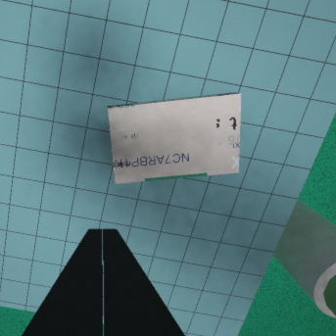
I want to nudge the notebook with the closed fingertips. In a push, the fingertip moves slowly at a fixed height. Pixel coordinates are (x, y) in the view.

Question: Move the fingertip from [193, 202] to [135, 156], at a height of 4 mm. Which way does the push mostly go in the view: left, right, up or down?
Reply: left

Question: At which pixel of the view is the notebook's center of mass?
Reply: [173, 139]

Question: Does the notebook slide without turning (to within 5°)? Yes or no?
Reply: No
